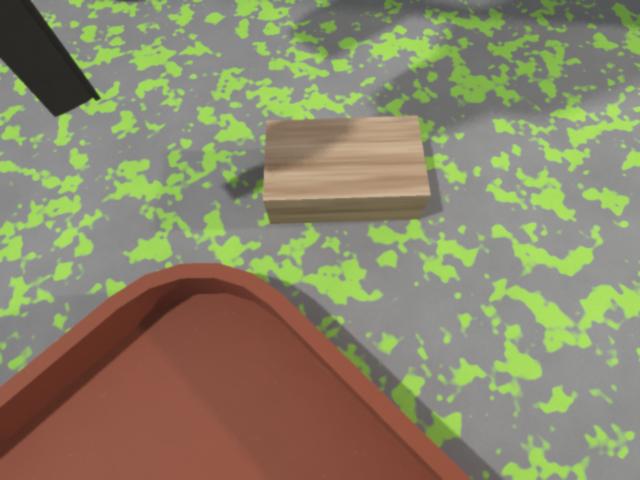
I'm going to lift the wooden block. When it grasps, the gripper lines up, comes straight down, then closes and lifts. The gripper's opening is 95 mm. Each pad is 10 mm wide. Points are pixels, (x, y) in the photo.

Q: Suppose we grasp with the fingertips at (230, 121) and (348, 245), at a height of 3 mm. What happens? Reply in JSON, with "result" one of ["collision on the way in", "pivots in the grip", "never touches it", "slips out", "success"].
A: {"result": "slips out"}
